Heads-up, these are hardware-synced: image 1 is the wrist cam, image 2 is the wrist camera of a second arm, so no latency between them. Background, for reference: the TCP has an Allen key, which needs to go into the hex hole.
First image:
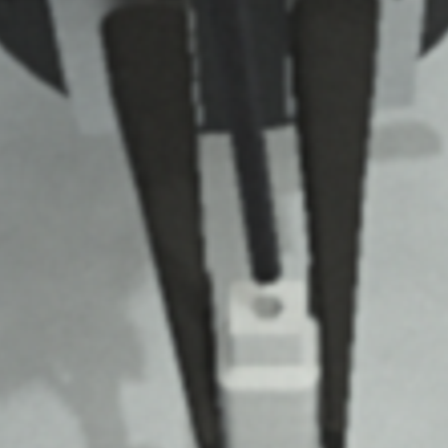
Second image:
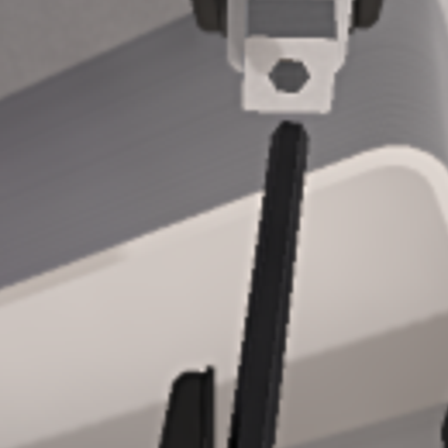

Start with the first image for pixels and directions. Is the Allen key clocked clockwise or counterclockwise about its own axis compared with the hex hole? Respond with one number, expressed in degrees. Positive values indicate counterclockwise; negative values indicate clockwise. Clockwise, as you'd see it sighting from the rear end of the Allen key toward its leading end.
0
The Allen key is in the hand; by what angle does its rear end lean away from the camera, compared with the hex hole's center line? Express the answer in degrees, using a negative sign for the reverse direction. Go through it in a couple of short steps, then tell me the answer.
If it were straight, the Allen key would be seen about 44° from end-on
It's seen about 51° from end-on
Its rear end leans 51 - 44 = 7° away from the camera, so its leading end points towards the camera
Final answer: 7
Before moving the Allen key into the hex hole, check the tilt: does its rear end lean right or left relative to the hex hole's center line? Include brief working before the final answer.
Leading end at [267, 277]
20 mm back along its center line: [240, 90]
If it were straight, that would be at [262, 106]
The difference has a component of 21.6 px left
At about 11.49 px/mm, that's 21.6 / 11.49 = 1.9 mm
Its rear end leans asin(1.9 / 20) = 5° that way, so its leading end points right
Final answer: Left
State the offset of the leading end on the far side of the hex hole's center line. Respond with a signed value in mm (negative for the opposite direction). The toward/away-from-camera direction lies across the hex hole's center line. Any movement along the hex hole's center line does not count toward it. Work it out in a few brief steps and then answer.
The first image: leading end at [267, 277], hex hole at [267, 307]
The second image: leading end at [290, 135], hex hole at [289, 76]
Let g be the gap along the axis, d the offset away from the first image's camera, and s the offset to the right in the first image
s ≈ 0.1 mm
In the first image it looks 2.8 mm out along the axis: 0.69 g + 0.73 d = 2.8
In the second image it looks 4.5 mm out along the axis: 0.62 g - 0.78 d + 0.04 s = 4.5
Solving: g = 5.5 mm, d = -1.4 mm
Final answer: -1.4
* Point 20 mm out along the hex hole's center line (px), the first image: [262, 147]
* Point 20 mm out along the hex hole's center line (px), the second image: [292, 254]
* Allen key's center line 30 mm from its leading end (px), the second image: [257, 394]
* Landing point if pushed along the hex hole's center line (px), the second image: [289, 89]
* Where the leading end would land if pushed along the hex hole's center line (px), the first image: [268, 317]
